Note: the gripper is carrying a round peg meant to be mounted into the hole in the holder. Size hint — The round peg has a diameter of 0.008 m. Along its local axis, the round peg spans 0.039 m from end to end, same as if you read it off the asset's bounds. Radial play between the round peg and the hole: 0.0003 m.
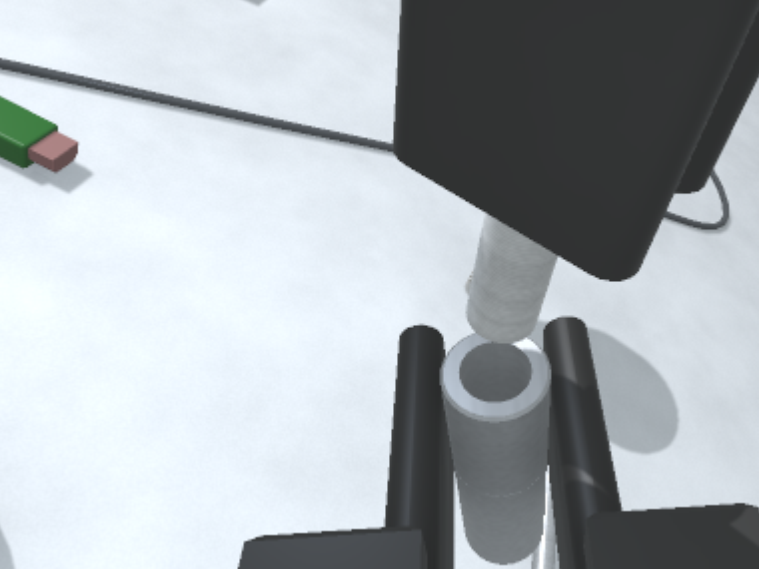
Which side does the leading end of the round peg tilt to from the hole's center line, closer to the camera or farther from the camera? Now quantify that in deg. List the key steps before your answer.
Leading end at [499, 320]
10 mm back along its center line: [515, 260]
If it were straight, that would be at [497, 258]
The difference has a component of 1.3 px closer to the camera
At about 7.11 px/mm, that's 1.3 / 7.11 = 0.2 mm
Its tail end leans asin(0.2 / 10) = 1° that way, so its leading end points farther from the camera
Answer: farther, 1 deg
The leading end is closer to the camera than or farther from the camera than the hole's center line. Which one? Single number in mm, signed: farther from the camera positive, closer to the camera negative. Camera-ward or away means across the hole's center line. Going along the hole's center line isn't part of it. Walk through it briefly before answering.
Leading end at [499, 320], hole at [495, 370]
Gap along the axis ≈ 6.0 mm
Pushed straight in, it lands at [501, 352]
Its miss has a component of 18.2 px farther from the camera
Scale that way ≈ 7.03 px/mm
Offset = 18.2 / 7.03 = 2.6 mm
Answer: 2.6
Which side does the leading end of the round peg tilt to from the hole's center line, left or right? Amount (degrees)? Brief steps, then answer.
Leading end at [499, 320]
10 mm back along its center line: [515, 260]
If it were straight, that would be at [497, 258]
The difference has a component of 18.2 px right
At about 9.86 px/mm, that's 18.2 / 9.86 = 1.8 mm
Its tail end leans asin(1.8 / 10) = 10° that way, so its leading end points left
Answer: left, 10 deg
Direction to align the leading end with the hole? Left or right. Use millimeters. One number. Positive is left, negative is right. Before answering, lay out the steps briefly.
Leading end at [499, 320], hole at [495, 370]
Gap along the axis ≈ 6.0 mm
Pushed straight in, it lands at [501, 352]
Its miss has a component of 6.9 px right
Scale that way ≈ 8.55 px/mm
Offset = 6.9 / 8.55 = 0.8 mm
Answer: 0.8
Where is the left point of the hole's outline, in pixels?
[458, 372]
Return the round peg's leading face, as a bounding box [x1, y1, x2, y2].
[474, 300, 524, 341]
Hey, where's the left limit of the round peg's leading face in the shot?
[474, 319]
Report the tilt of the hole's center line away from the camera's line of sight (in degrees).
35 deg
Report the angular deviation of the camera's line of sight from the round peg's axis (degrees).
39 deg
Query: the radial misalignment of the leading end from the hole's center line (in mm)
2.7 mm
